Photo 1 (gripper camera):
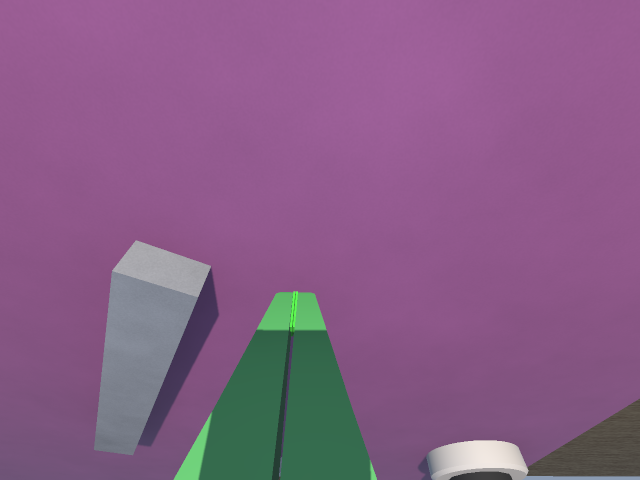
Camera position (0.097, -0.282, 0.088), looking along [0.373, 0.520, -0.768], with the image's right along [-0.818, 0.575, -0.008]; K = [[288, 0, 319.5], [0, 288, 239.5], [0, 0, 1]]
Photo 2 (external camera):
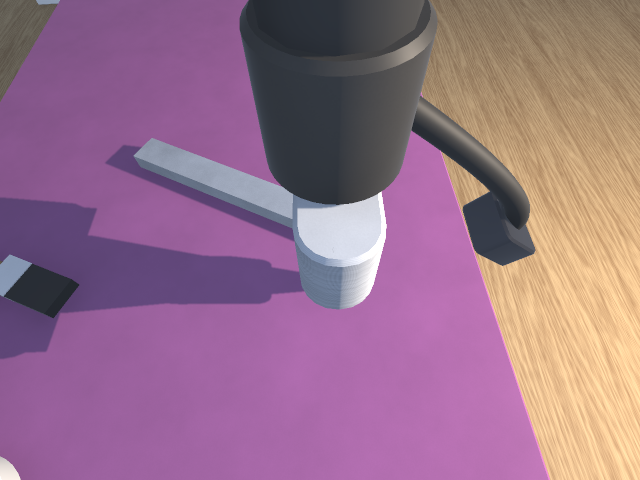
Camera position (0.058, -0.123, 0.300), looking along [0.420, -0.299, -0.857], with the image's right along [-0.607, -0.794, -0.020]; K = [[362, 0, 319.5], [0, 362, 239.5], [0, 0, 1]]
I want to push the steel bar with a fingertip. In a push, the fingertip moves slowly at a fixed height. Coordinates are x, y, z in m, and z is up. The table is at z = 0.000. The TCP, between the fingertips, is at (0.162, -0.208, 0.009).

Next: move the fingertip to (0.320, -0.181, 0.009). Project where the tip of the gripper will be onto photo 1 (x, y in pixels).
(138, 401)

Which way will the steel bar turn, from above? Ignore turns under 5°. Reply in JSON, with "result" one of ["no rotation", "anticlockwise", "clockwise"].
{"result": "no rotation"}
